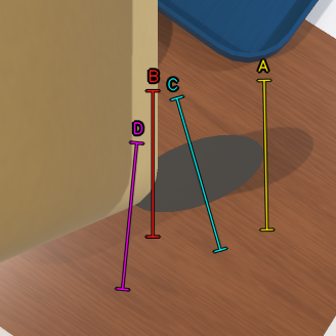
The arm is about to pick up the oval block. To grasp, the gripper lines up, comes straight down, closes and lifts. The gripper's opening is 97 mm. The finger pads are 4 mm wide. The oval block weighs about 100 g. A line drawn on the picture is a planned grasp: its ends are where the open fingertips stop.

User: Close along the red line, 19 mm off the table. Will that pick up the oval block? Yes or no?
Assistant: Yes
